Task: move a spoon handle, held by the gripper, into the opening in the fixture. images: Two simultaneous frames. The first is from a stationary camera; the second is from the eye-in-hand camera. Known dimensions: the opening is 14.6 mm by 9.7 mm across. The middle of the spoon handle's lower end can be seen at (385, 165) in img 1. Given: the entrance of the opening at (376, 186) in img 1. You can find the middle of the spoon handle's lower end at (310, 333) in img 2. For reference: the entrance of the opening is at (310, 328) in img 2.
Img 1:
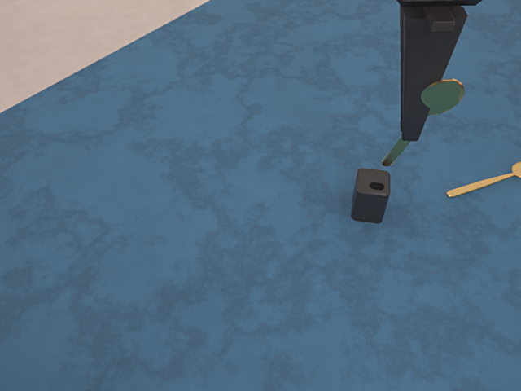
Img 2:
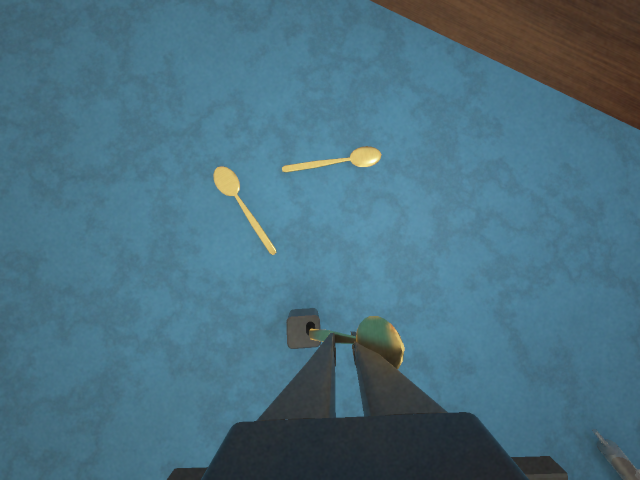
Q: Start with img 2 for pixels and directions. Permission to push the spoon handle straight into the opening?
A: Not yet. Tilt the spoon handle's tail end 17.5 degrees left and 11.7 degrees down in the image, pivoting on its leading end. Shift the spoon handle 2.6 mm down in the image. Then slide it straight in.
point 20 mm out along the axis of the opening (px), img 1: (380, 171)
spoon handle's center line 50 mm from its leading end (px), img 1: (406, 138)
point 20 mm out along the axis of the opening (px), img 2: (311, 334)
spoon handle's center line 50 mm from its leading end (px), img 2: (332, 337)
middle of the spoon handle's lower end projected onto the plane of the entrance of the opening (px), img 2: (310, 326)
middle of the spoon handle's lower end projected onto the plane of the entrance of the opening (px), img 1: (379, 186)

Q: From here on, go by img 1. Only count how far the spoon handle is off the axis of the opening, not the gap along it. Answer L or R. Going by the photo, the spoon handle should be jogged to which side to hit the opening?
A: L
